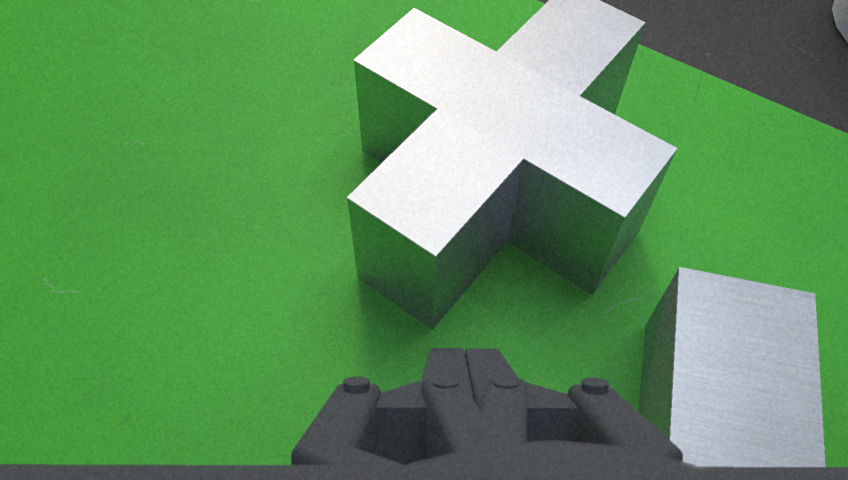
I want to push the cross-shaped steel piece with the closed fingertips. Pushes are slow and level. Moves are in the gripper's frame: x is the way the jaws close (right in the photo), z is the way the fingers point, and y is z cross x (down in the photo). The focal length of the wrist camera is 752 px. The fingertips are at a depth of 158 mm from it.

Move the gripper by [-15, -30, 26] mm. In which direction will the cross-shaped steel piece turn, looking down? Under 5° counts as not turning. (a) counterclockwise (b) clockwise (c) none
b

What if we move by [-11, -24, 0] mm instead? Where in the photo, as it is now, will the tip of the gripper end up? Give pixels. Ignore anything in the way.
[413, 265]
